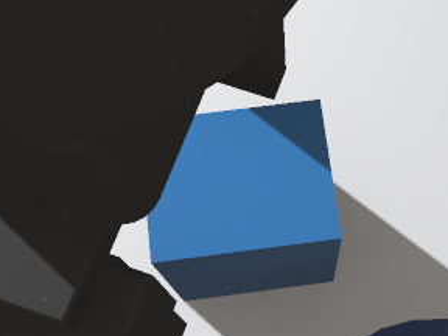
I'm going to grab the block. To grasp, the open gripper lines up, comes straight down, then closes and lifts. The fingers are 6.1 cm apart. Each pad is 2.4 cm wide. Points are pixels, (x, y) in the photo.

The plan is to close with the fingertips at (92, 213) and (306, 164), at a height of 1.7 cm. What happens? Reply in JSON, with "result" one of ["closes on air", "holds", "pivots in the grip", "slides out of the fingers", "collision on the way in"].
{"result": "collision on the way in"}
